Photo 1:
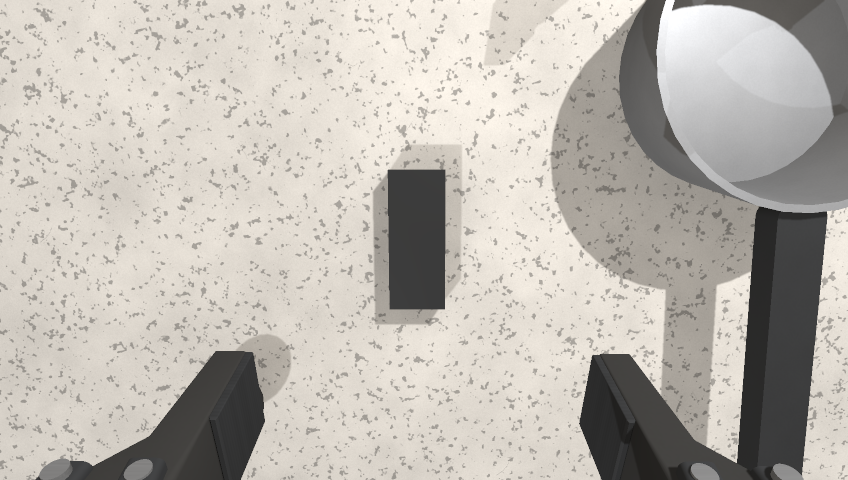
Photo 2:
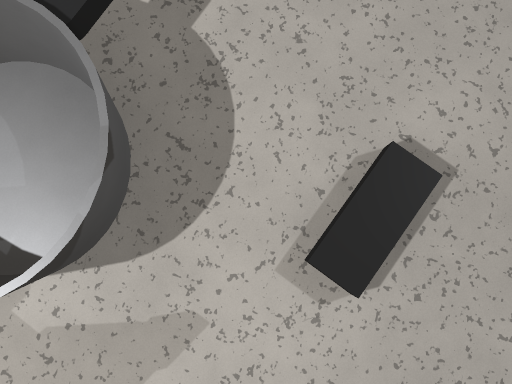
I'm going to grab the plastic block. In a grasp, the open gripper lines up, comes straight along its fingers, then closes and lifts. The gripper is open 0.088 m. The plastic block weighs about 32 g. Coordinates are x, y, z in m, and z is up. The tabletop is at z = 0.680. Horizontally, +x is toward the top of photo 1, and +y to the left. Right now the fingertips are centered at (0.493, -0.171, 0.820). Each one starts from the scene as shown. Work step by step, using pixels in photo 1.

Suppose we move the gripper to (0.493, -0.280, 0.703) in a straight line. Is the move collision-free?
Path of the gripper's tip: (422, 388) to (631, 282)
Height above the table: 0.140 m to 0.023 m
After 0.149 m, a finger hits the pan at (768, 337).
Answer: No

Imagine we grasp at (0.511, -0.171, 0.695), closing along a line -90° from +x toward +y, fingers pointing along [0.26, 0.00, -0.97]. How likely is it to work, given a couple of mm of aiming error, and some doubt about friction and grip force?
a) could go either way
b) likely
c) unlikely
Open fingertips: (339, 246) and (504, 248)
Their height above the table: 0.015 m
Way in: clear.
The fingers overlap it by 0.003 m from their tips.
Width at the pads: 0.029 m
Once gripped, the pads press on it head-on.
Weight: about 32 g
Center of mass: (417, 238)
The pads can hold that.
Answer: b

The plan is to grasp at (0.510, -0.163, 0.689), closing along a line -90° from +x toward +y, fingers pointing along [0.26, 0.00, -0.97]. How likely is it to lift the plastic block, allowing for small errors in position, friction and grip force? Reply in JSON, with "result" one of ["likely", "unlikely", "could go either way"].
Open fingertips: (327, 245) and (488, 245)
Their height above the table: 0.009 m
Way in: clear.
The fingers overlap it by 0.010 m from their tips.
Width at the pads: 0.030 m
Once gripped, the pads press on it head-on.
Weight: about 32 g
Center of mass: (417, 238)
The pads can hold that.
Answer: {"result": "likely"}
